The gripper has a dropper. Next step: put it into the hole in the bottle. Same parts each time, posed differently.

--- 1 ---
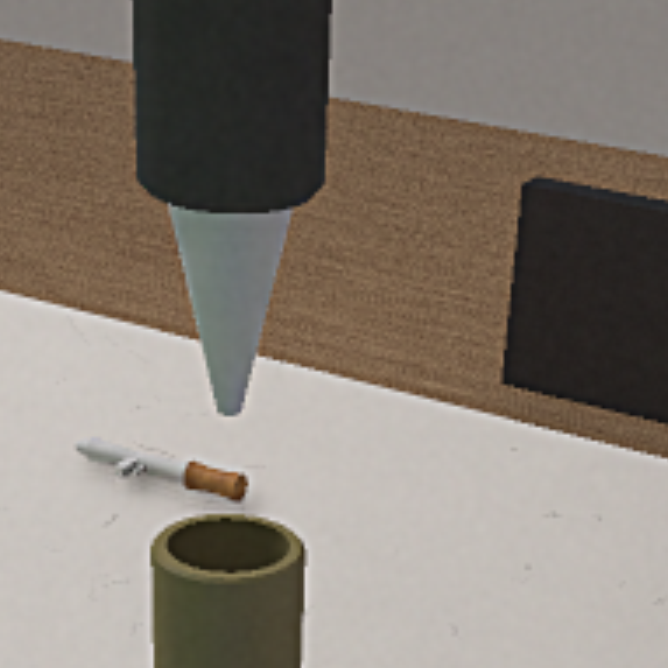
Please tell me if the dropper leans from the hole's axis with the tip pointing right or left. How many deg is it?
0.0°
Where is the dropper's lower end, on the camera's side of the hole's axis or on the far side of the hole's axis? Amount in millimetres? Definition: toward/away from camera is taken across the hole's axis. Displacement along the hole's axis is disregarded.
0.0 mm
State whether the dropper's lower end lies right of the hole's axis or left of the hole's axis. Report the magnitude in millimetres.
0.0 mm

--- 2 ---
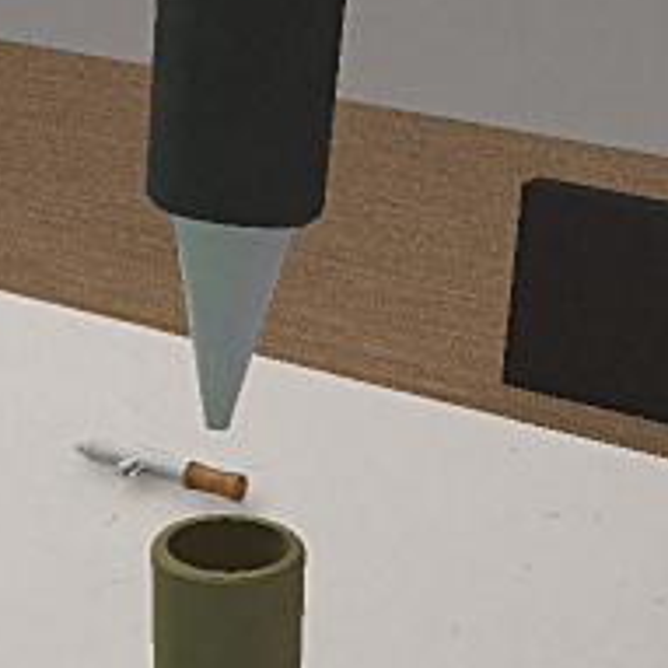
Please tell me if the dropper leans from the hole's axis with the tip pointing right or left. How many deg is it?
left, 4.4°
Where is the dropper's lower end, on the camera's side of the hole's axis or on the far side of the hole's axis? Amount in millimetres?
far side, 4.5 mm
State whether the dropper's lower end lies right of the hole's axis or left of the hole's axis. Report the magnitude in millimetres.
left, 1.2 mm

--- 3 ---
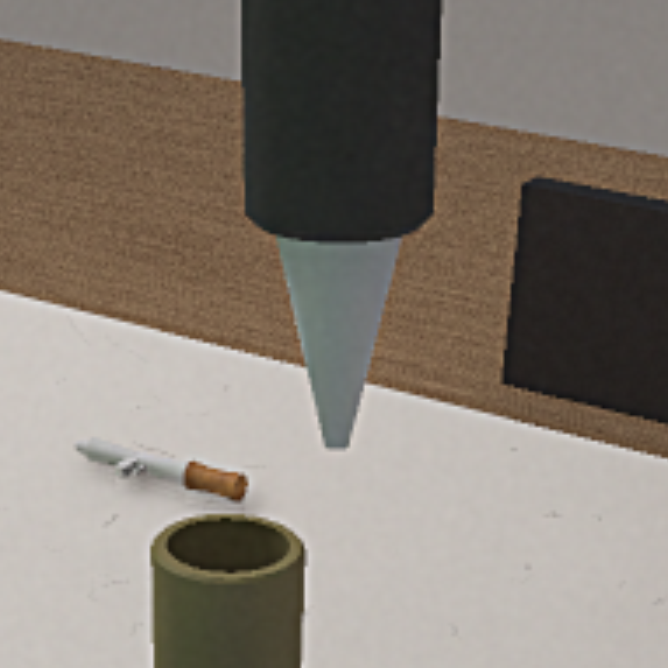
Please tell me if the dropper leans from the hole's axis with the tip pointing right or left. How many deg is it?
right, 1.9°
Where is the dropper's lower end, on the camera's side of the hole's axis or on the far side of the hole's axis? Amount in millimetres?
camera's side, 3.4 mm
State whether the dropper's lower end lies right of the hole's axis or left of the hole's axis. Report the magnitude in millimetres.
right, 9.9 mm

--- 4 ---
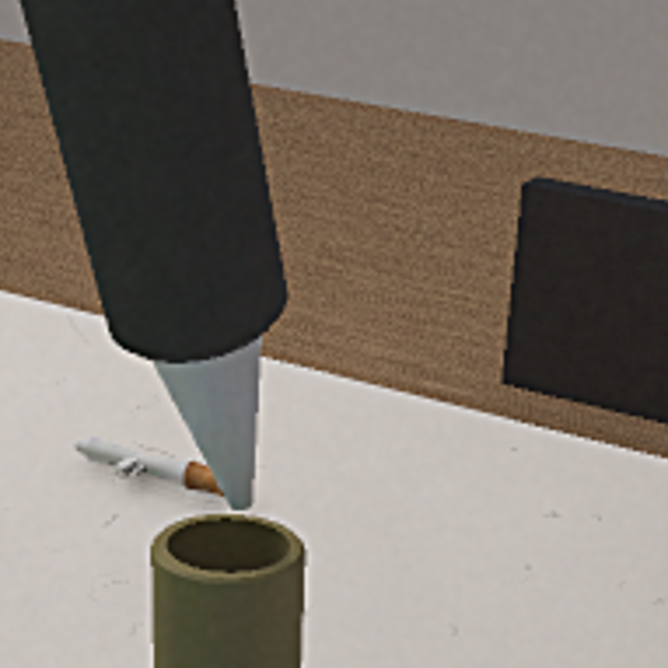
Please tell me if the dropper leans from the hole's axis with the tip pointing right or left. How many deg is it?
right, 11.3°
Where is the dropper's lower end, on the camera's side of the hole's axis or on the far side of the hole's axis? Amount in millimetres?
far side, 0.7 mm
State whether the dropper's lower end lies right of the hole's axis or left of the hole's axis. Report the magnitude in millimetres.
right, 1.2 mm

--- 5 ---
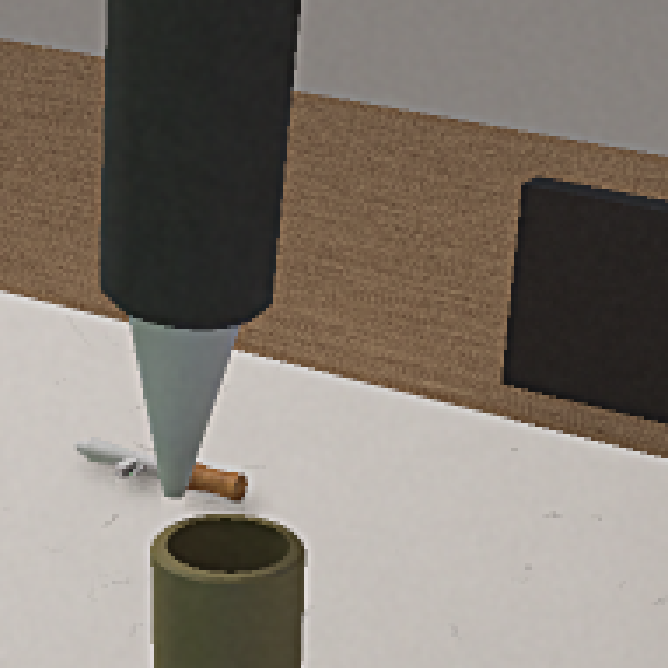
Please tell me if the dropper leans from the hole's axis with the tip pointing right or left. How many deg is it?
left, 4.0°
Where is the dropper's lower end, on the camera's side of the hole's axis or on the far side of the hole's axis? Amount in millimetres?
far side, 7.4 mm
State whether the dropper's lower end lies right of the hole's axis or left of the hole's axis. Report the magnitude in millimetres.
left, 5.3 mm

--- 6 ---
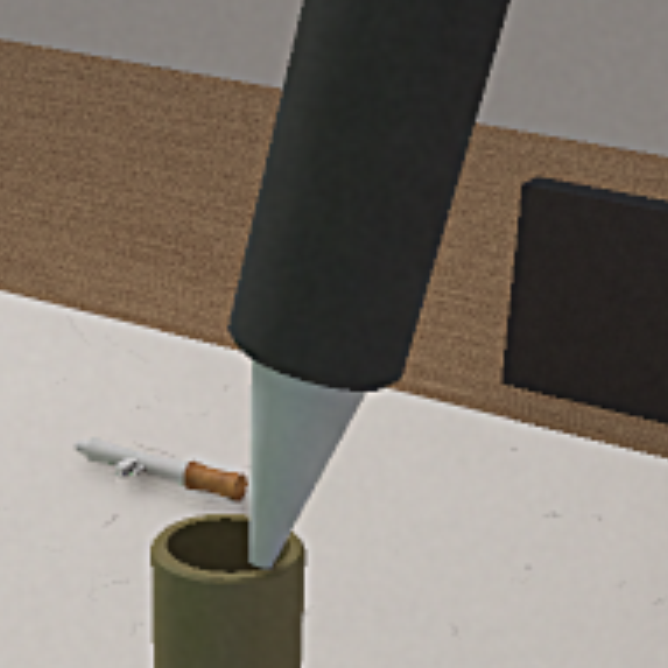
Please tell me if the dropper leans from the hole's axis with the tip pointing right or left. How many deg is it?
left, 12.7°
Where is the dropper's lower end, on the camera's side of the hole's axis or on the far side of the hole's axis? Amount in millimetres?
camera's side, 4.6 mm
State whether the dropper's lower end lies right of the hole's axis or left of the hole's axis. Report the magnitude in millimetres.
right, 3.1 mm

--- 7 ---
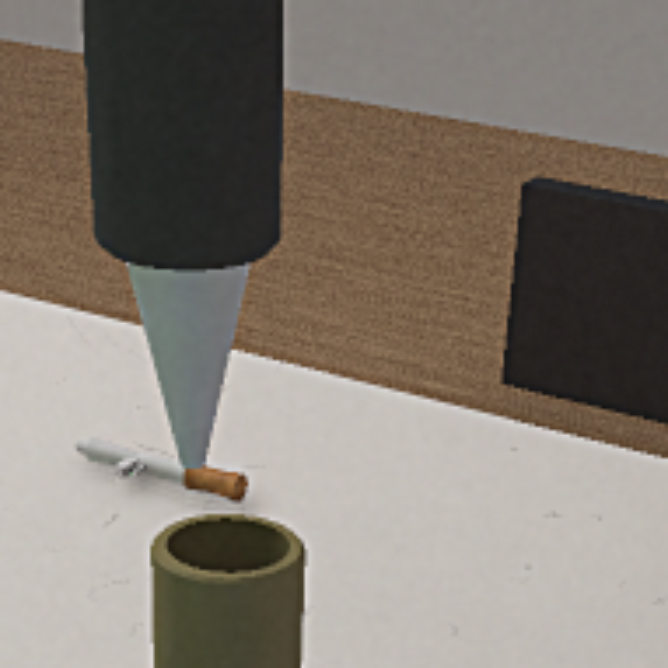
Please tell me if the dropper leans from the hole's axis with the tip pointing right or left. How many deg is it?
right, 0.8°
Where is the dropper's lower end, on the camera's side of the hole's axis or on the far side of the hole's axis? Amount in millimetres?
camera's side, 2.4 mm
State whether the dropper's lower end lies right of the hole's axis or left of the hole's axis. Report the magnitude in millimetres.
left, 3.4 mm

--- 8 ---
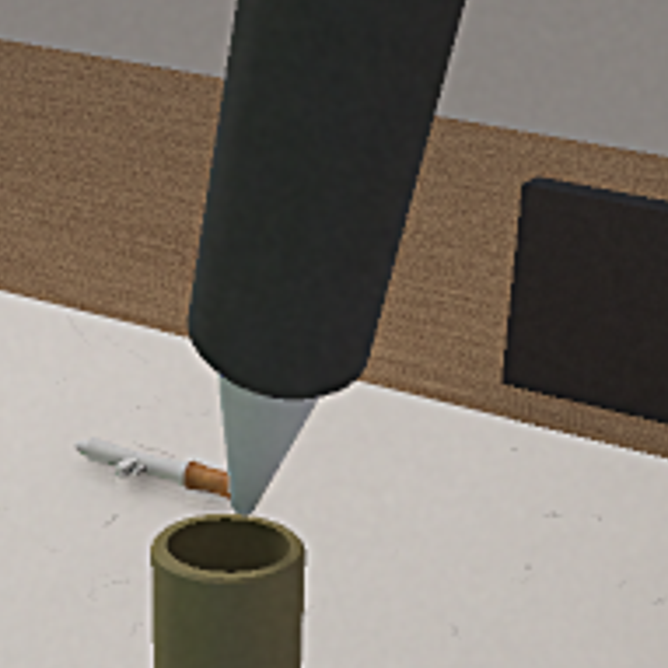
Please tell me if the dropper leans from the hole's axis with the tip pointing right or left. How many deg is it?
left, 8.2°
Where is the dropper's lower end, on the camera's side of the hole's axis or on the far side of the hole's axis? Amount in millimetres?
far side, 1.0 mm
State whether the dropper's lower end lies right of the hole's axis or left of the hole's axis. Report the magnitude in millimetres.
right, 1.4 mm
